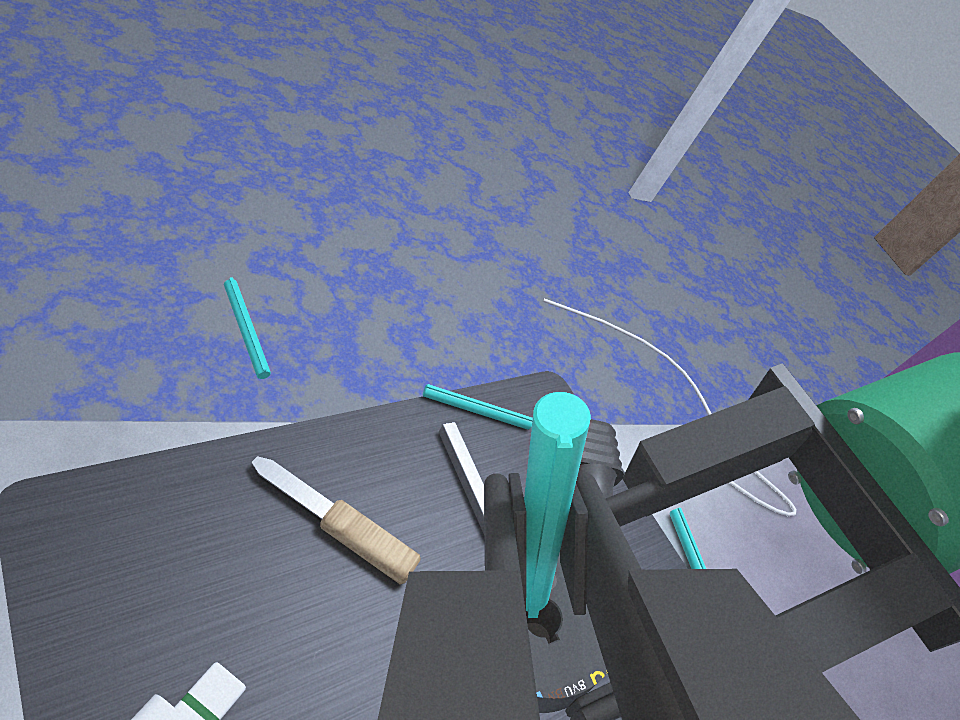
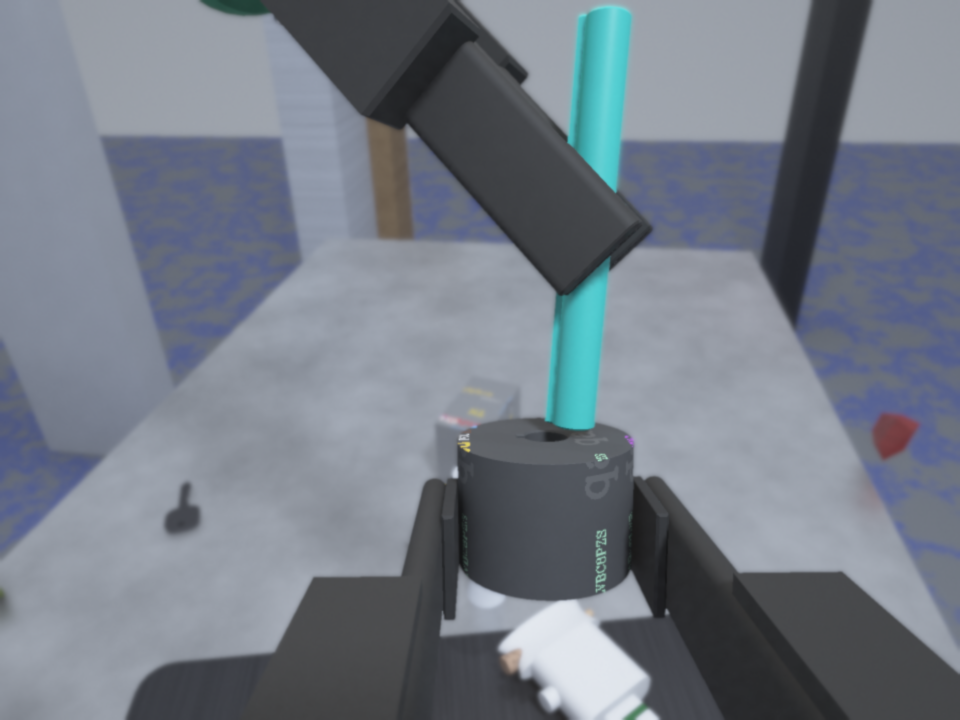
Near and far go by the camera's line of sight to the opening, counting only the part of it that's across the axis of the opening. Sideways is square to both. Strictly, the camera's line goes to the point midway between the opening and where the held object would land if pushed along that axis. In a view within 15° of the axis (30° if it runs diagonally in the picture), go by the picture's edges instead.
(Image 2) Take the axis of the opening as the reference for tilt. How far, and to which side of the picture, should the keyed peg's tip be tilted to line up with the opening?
4.3° to the right
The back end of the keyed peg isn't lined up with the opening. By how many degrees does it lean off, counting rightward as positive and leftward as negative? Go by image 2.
+4.3°
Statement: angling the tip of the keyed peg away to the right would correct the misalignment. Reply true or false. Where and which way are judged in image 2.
true
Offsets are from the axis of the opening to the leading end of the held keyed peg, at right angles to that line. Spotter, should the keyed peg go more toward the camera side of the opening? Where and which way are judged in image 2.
Yes
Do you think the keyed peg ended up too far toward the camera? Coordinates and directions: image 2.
No
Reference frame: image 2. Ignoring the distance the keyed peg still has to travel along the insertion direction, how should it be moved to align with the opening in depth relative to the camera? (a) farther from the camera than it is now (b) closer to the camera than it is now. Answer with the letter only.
b
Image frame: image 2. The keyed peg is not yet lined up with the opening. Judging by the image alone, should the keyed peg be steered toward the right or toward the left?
Toward the left
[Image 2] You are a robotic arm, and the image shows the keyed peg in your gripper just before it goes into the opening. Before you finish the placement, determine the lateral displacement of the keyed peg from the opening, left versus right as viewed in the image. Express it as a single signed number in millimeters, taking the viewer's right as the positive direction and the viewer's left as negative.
+5.7 mm
